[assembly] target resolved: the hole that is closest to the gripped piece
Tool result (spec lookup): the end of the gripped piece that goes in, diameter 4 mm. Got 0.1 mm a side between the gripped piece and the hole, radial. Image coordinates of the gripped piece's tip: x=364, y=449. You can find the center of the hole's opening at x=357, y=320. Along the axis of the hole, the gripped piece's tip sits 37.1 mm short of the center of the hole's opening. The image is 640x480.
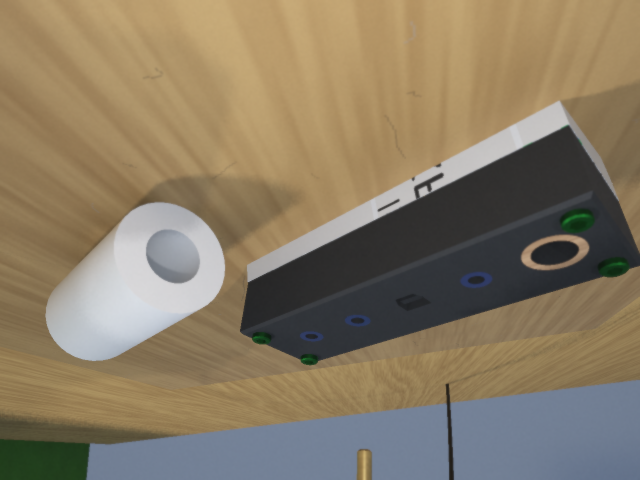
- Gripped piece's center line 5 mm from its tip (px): x=364, y=470
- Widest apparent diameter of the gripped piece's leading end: 10 px
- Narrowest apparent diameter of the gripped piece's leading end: 2 px
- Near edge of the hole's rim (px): x=357, y=317
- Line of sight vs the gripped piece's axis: 78.2°
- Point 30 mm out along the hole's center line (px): x=356, y=420
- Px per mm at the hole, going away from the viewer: 1.4
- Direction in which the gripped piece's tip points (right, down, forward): [0.06, -0.81, 0.58]
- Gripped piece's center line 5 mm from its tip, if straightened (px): x=364, y=470
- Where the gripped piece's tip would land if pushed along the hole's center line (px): x=365, y=323

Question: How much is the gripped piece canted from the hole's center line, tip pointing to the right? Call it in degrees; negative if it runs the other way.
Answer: 0.0

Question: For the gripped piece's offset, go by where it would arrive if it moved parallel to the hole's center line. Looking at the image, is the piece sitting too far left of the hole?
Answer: No

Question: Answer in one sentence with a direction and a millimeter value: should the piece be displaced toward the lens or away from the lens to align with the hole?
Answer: It should be displaced 1.8 mm toward the lens.

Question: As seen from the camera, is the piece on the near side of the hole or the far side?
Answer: far
